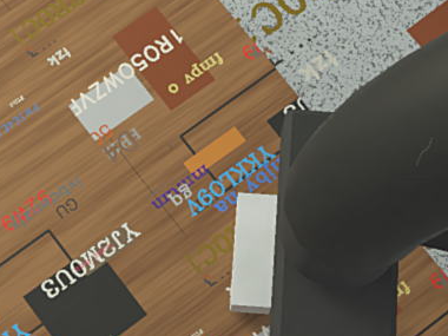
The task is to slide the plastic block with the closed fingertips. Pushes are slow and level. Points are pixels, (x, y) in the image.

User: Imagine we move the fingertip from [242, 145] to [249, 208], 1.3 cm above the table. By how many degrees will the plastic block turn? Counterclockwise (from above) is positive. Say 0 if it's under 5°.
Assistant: 0
